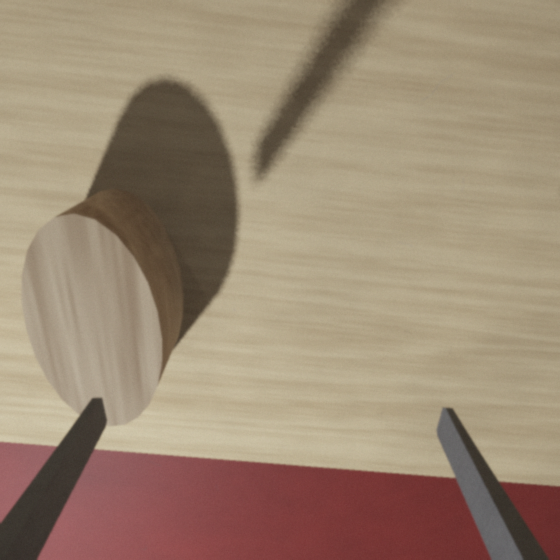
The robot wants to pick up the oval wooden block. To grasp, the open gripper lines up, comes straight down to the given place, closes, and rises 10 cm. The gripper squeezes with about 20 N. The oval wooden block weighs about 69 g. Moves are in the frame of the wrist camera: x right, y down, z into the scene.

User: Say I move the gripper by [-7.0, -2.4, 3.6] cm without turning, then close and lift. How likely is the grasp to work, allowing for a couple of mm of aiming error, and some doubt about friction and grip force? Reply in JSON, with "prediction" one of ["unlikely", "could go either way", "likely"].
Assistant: {"prediction": "likely"}

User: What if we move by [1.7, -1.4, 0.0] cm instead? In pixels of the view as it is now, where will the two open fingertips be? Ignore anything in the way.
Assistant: [159, 364] and [493, 374]

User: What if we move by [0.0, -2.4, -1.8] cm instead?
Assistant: [75, 339] and [466, 351]

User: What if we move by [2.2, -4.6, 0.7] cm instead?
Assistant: [182, 261] and [497, 271]

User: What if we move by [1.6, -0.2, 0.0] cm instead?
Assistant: [155, 403] and [489, 412]

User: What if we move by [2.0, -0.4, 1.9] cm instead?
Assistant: [184, 381] and [474, 390]

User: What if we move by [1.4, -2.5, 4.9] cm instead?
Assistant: [187, 314] and [425, 322]

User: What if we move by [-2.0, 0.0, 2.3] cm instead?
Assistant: [79, 388] and [361, 396]
